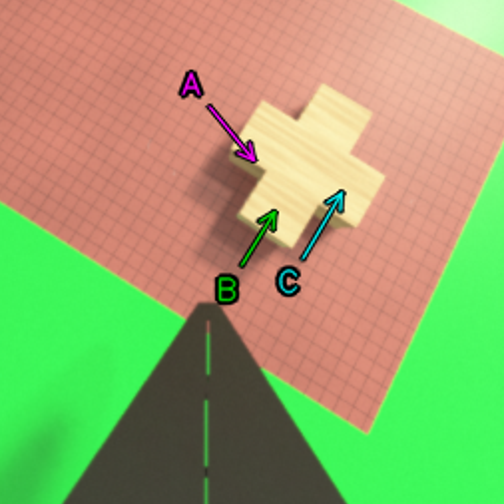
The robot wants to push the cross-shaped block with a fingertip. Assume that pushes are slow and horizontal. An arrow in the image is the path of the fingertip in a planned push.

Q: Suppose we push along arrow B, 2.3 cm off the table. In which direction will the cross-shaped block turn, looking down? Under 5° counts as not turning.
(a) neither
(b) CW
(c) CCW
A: a
